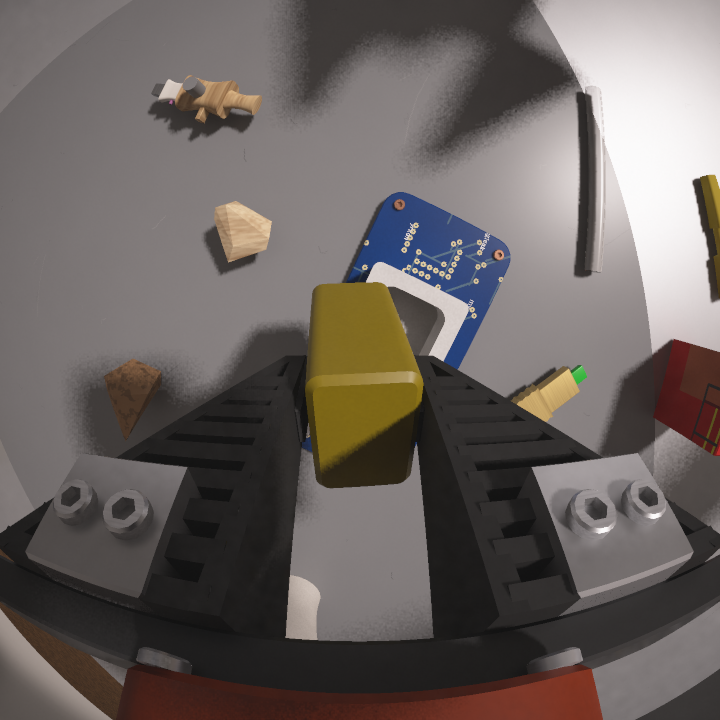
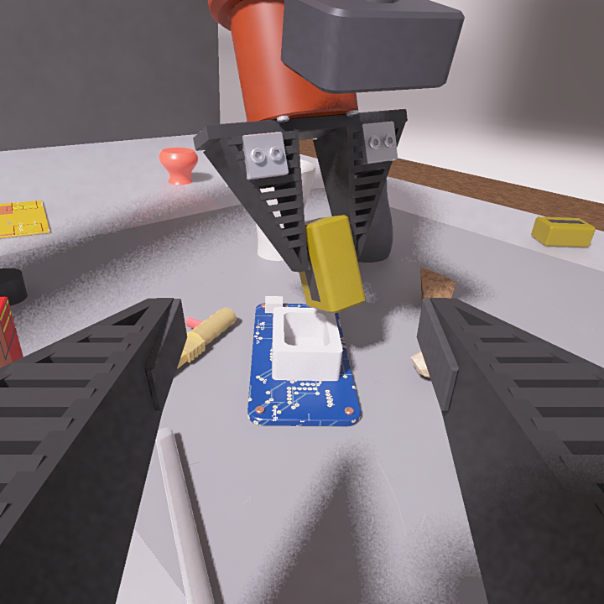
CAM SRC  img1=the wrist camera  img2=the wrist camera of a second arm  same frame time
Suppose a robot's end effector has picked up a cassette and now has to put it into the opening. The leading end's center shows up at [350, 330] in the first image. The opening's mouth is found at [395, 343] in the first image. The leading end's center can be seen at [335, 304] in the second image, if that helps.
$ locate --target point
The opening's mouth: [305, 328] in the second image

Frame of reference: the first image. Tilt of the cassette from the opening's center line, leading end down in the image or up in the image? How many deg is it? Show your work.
Leading end at [350, 330]
30 mm back along its center line: [359, 400]
If it were straight, that would be at [337, 352]
The difference has a component of 50.7 px down in the image
At about 4.78 px/mm, that's 50.7 / 4.78 = 10.6 mm
Its tail end leans asin(10.6 / 30) = 21° that way, so its leading end points up in the image
Final answer: Up, 21°
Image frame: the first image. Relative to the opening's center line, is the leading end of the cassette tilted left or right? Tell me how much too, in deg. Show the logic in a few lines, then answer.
Leading end at [350, 330]
30 mm back along its center line: [359, 400]
If it were straight, that would be at [337, 352]
The difference has a component of 20.8 px right
At about 4.93 px/mm, that's 20.8 / 4.93 = 4.2 mm
Its tail end leans asin(4.2 / 30) = 8° that way, so its leading end points left
Final answer: Left, 8°
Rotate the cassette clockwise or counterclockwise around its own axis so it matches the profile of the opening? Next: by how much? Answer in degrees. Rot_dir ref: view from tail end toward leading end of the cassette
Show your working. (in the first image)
Across its leading end, its midline runs from [319, 332] to [381, 329]
Matched to the opening, that would run from [321, 320] to [378, 341]
So it's rolled about 25° counterclockwise
Final answer: Clockwise, 25°
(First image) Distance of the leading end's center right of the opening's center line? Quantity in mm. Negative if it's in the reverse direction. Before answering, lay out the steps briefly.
Leading end at [350, 330], opening at [395, 343]
Gap along the axis ≈ 14.1 mm
Pushed straight in, it lands at [354, 324]
Its miss has a component of 40.7 px left
Scale that way ≈ 3.19 px/mm
Offset = 40.7 / 3.19 = 12.8 mm
Final answer: -12.8
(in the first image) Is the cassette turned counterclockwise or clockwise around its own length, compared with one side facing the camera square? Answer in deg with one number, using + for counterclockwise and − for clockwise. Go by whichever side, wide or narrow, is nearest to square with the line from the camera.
-6
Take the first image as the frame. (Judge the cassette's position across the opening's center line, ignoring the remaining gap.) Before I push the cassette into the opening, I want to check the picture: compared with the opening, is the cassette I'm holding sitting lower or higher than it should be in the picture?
higher
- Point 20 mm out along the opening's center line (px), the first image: [397, 356]
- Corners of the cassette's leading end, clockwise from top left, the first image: [316, 286], [383, 284], [380, 369], [322, 372]
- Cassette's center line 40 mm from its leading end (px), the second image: [317, 225]
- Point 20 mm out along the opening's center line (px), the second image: [308, 293]
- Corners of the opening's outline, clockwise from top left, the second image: [283, 311], [324, 313], [331, 346], [284, 345]
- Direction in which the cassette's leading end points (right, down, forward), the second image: [0.23, 0.94, 0.23]
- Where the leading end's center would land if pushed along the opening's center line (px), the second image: [333, 328]
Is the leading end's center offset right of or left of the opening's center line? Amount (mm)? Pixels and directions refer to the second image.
Right, 13.9 mm
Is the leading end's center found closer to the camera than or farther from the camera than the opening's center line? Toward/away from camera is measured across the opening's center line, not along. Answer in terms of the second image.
Farther
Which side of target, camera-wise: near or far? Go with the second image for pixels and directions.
Far.
